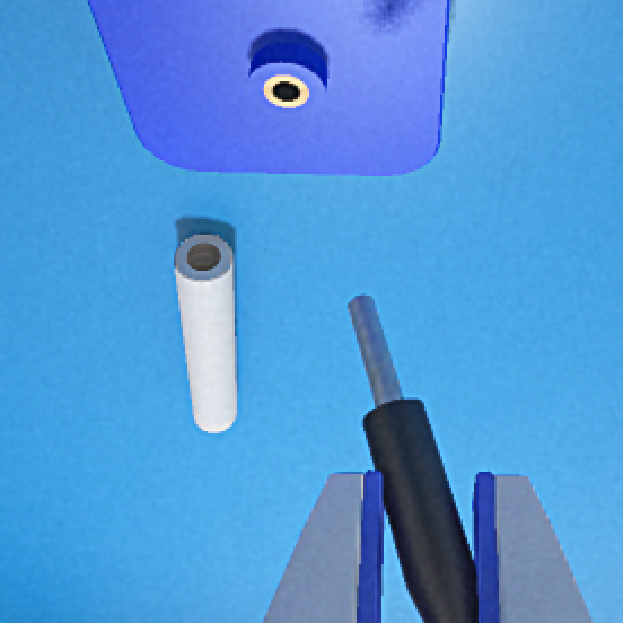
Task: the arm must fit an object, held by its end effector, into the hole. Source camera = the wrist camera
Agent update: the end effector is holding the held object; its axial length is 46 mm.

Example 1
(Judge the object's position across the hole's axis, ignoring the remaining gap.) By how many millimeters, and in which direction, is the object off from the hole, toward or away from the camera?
9.9 mm away from the camera
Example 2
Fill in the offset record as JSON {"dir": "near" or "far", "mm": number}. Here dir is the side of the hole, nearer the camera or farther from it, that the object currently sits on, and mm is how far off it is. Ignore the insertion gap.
{"dir": "far", "mm": 9.9}
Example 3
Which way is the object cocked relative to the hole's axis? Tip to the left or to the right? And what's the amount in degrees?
left, 17°
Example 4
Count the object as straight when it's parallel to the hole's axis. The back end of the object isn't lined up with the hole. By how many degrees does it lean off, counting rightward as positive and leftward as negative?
+17°
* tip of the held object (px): (359, 300)
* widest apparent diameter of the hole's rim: 29 px
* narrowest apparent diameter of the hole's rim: 20 px
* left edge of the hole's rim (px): (271, 89)
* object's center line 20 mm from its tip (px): (397, 427)
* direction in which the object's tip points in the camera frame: [-0.29, -0.75, 0.59]
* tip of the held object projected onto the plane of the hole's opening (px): (369, 142)
